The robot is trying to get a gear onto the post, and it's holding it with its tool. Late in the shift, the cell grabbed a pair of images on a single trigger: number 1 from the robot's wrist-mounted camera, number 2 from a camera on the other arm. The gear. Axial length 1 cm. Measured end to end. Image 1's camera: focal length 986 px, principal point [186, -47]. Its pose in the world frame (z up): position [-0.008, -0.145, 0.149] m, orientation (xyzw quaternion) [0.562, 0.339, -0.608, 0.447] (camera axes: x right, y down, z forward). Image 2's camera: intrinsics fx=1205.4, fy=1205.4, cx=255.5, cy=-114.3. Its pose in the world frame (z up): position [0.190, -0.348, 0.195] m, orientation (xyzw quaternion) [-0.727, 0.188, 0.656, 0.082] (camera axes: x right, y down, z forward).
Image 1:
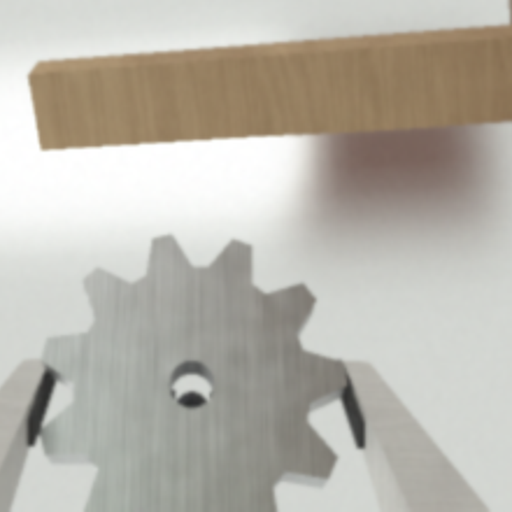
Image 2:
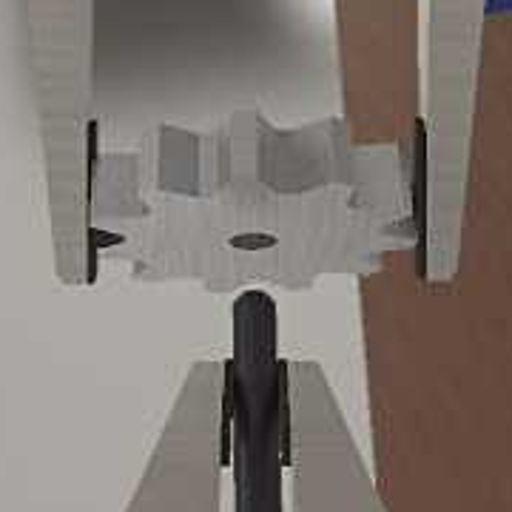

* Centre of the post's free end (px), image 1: [191, 408]
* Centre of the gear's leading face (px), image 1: [191, 397]
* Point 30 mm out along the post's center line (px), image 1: [191, 368]
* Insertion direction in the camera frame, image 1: [0.01, 0.58, 0.81]
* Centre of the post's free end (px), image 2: [254, 293]
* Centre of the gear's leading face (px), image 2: [253, 241]
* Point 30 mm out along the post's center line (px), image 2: [250, 109]
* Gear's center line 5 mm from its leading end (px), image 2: [252, 210]
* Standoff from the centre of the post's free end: 8.0 mm
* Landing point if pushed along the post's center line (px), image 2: [254, 293]
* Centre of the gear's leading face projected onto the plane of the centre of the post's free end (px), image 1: [191, 406]
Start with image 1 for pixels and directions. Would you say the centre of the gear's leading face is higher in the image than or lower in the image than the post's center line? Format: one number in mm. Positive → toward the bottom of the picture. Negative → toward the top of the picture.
-0.3
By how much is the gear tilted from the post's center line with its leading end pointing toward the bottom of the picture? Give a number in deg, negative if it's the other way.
0
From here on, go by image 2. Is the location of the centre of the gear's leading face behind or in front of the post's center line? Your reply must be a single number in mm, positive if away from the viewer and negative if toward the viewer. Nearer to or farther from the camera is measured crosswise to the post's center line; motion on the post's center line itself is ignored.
0.3
